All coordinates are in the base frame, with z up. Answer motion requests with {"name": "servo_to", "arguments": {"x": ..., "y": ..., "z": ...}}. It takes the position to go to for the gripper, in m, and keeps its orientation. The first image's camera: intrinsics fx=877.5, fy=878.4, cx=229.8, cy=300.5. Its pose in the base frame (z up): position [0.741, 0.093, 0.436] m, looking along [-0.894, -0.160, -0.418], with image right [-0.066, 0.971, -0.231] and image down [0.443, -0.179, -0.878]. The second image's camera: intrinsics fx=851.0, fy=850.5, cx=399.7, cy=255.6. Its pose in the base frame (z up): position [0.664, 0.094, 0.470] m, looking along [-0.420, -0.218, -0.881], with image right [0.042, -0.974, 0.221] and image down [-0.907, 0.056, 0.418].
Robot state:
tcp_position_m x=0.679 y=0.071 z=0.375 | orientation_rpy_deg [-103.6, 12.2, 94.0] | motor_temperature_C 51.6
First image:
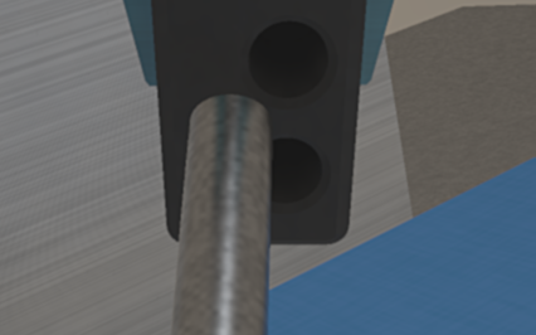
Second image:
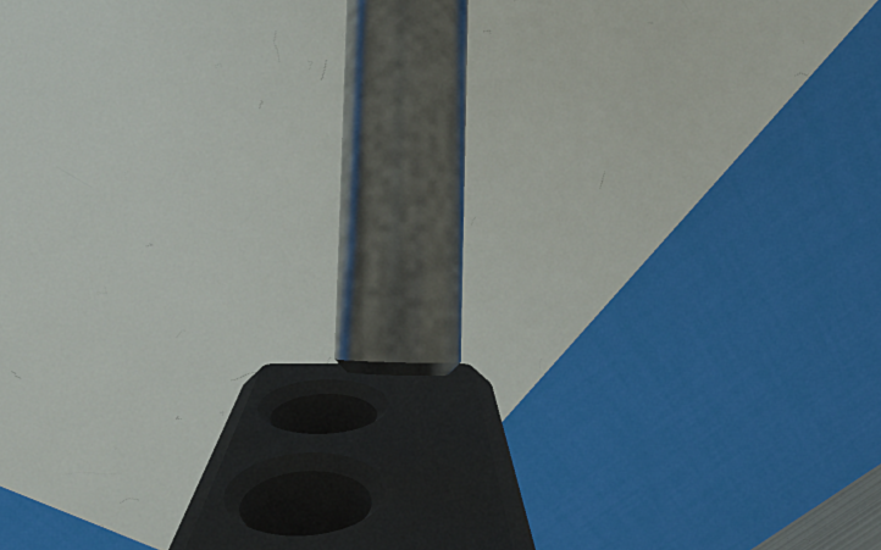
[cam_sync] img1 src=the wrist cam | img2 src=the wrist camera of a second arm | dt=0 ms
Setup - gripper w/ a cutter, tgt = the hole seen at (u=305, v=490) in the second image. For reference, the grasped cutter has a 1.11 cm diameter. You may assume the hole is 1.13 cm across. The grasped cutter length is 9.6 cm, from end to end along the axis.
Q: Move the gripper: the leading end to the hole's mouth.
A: {"name": "servo_to", "arguments": {"x": 0.671, "y": 0.080, "z": 0.379}}
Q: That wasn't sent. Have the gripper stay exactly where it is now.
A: {"name": "servo_to", "arguments": {"x": 0.679, "y": 0.071, "z": 0.375}}
